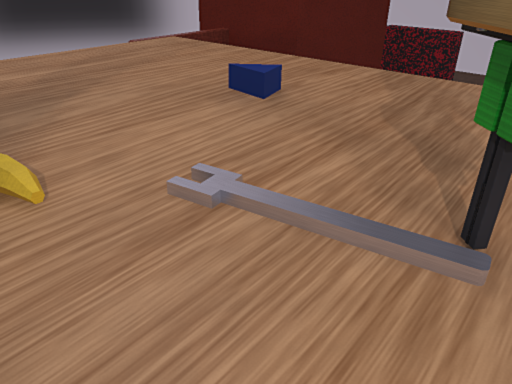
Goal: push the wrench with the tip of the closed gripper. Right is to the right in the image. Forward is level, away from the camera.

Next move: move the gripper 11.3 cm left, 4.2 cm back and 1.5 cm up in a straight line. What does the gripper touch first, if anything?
The wrench
